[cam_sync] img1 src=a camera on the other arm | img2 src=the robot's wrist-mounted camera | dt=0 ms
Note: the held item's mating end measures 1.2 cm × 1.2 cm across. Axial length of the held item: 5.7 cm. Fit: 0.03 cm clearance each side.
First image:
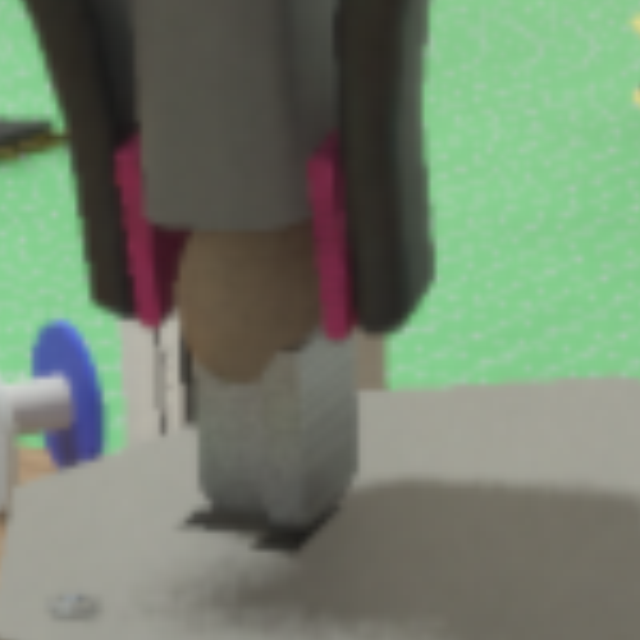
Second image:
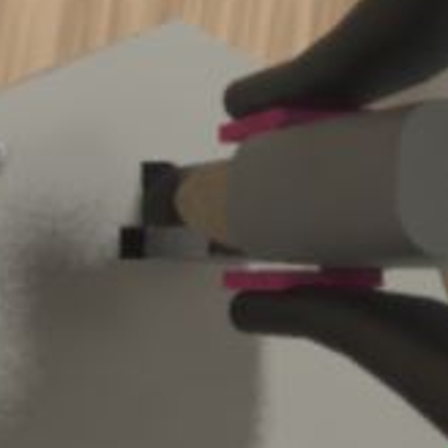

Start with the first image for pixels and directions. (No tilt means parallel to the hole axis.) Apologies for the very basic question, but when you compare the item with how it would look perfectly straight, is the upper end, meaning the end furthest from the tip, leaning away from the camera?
No
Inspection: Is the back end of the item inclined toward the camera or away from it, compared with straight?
The back end is inclined 3° toward the camera.
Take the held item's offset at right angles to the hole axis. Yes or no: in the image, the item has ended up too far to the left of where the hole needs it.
No
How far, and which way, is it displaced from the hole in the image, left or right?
1.7 mm right
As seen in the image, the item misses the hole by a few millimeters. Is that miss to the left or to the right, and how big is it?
To the right, 1.7 mm
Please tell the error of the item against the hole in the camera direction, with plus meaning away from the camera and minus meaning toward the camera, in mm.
+2.3 mm
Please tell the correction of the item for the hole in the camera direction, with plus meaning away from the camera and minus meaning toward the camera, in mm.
-2.3 mm
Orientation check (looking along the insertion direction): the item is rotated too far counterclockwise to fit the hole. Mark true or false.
False
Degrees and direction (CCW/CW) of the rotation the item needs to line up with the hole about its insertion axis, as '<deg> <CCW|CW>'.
5 CCW
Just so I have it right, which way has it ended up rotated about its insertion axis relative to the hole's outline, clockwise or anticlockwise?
Clockwise
